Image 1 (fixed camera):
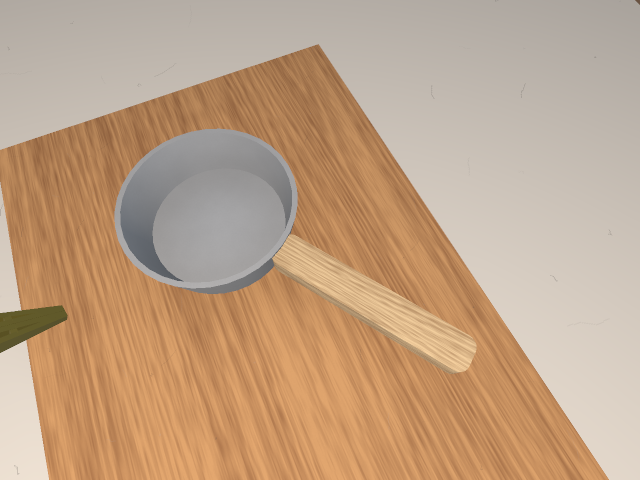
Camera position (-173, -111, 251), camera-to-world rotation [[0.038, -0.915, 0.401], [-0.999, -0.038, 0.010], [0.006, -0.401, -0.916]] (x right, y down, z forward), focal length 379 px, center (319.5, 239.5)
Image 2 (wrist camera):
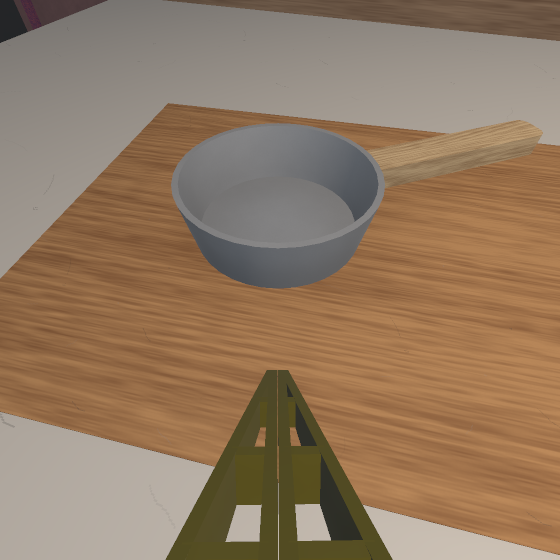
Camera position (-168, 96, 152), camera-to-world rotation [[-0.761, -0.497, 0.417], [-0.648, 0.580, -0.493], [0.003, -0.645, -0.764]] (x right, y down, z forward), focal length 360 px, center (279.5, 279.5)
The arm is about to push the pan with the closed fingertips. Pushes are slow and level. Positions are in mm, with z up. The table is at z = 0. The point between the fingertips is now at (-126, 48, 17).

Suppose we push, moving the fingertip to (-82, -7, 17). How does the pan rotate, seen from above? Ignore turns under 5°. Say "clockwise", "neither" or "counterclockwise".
neither
